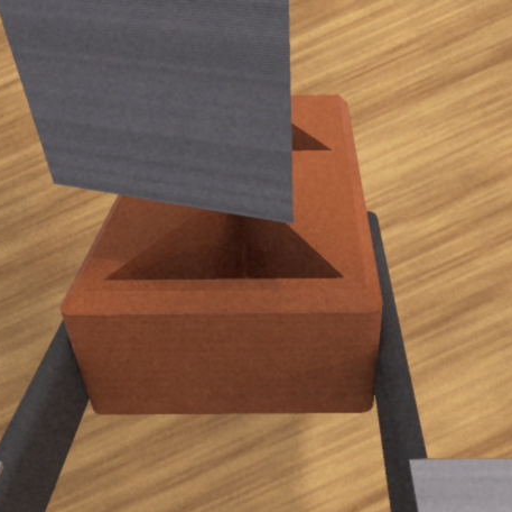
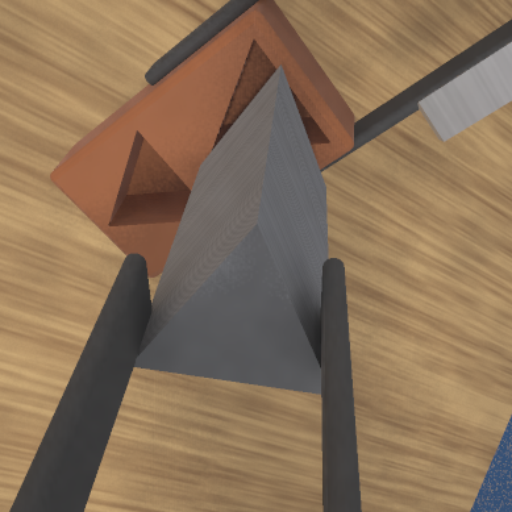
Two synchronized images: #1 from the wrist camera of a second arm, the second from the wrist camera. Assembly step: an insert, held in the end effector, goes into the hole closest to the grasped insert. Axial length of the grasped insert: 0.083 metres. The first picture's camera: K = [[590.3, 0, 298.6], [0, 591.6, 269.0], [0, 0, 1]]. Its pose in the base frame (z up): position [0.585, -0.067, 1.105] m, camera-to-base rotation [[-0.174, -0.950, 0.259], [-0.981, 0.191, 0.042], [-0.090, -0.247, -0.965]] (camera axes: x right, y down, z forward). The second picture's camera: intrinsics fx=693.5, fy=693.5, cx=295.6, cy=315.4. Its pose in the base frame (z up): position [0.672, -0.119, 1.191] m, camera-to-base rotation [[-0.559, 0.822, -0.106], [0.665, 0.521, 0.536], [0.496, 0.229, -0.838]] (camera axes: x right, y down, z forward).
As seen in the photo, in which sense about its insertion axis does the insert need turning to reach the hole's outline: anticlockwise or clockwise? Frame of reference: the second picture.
anticlockwise
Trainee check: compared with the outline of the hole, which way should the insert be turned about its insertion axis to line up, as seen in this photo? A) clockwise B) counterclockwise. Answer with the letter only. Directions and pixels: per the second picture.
B
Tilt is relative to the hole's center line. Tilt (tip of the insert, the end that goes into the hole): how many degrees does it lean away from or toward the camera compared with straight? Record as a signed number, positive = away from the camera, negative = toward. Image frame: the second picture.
3.4°
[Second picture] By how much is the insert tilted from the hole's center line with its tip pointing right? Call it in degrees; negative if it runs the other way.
-2.2
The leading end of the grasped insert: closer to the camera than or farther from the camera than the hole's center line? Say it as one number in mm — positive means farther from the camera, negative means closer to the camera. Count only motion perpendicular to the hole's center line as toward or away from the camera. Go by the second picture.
1
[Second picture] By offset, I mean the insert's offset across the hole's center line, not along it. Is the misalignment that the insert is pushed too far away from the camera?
Yes
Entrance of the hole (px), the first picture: (230, 240)
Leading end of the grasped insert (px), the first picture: (198, 165)
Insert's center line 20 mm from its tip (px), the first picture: (178, 12)
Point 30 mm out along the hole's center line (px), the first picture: (209, 30)
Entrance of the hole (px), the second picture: (265, 113)
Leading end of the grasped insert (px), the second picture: (269, 140)
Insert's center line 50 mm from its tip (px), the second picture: (255, 233)
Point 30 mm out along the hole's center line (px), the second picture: (250, 161)
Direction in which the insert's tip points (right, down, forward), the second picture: [0.02, -0.56, 0.83]
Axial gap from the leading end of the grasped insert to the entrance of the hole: 13 mm
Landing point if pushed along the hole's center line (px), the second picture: (274, 122)
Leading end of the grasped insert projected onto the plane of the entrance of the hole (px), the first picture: (208, 243)
